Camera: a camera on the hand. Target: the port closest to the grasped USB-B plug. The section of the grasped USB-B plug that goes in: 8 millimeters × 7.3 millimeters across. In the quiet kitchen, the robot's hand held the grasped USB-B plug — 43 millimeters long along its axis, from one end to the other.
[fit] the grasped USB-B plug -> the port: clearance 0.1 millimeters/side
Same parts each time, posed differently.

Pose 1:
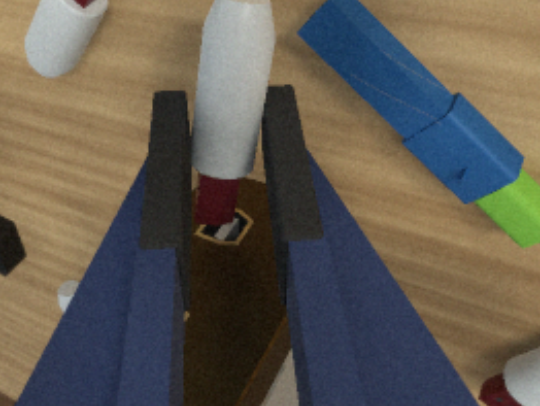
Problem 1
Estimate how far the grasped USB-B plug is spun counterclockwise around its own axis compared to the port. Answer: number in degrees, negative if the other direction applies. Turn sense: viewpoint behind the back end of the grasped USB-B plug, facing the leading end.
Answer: 32

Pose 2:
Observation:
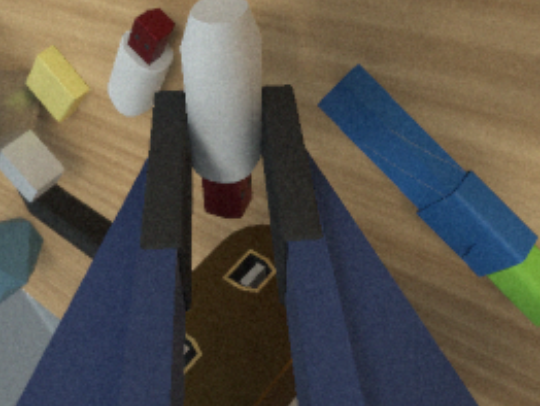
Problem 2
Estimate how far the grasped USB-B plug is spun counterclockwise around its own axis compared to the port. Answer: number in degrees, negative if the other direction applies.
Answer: 18
